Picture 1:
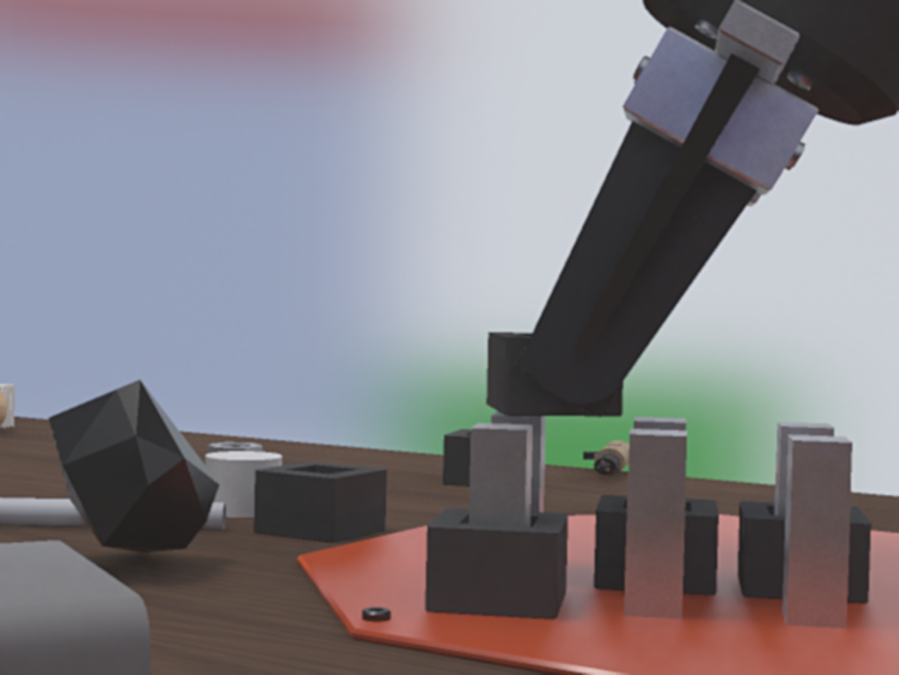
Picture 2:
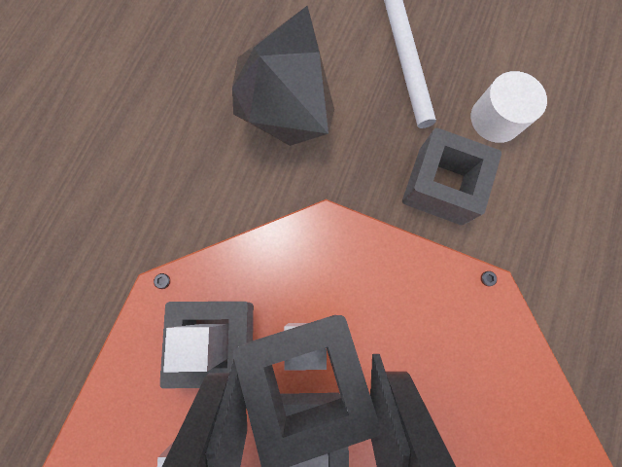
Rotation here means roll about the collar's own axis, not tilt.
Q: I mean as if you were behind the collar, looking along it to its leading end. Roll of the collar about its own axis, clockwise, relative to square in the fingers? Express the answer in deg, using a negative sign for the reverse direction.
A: -17
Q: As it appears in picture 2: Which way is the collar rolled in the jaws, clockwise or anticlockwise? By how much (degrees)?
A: Anticlockwise, 17°
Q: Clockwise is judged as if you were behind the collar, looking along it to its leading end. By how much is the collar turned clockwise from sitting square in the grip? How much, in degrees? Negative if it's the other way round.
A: -17
